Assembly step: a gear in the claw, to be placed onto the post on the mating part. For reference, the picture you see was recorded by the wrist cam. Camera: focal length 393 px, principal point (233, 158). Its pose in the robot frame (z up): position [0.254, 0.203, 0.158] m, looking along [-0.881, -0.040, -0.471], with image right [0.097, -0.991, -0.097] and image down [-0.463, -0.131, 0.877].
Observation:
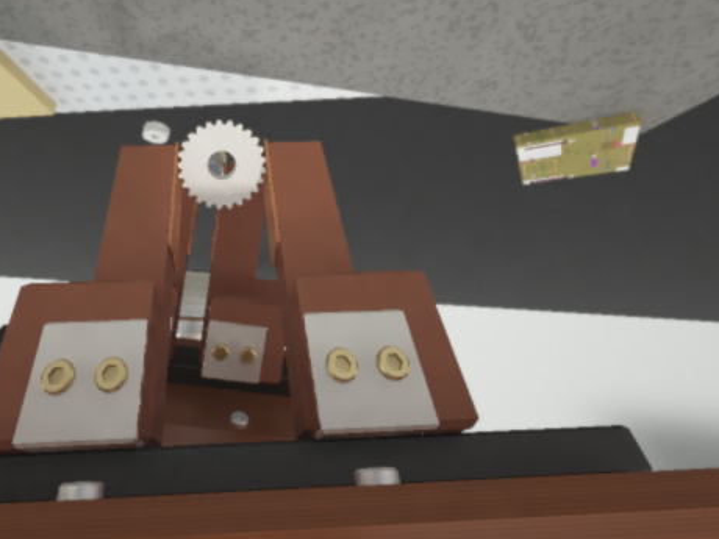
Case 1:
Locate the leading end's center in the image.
(221, 162)
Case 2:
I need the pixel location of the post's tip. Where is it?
(211, 173)
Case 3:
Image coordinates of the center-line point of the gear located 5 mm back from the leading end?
(221, 163)
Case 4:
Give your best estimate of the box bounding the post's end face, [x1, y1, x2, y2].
[202, 164, 221, 182]
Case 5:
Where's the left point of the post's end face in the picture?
(202, 173)
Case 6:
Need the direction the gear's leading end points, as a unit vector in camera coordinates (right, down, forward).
[-0.03, -0.08, 1.00]
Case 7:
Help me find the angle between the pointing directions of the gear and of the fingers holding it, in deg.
44 degrees
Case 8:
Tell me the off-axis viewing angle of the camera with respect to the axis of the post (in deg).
7 degrees
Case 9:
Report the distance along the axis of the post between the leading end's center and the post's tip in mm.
Can't tell exactly from nearly end-on: probably 0 to 2 mm. A side view would help.
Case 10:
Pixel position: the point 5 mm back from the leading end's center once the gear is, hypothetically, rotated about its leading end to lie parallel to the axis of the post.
(221, 163)
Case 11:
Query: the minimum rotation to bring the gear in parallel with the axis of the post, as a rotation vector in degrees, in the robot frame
[0, 0, 0]
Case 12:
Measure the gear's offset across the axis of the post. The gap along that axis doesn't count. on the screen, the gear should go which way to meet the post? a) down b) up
a
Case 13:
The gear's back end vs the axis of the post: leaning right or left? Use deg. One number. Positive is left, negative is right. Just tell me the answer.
0
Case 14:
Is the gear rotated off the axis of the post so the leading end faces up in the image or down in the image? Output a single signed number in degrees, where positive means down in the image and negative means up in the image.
0
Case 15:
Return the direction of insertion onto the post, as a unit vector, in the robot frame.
[-0.85, 0.00, -0.53]
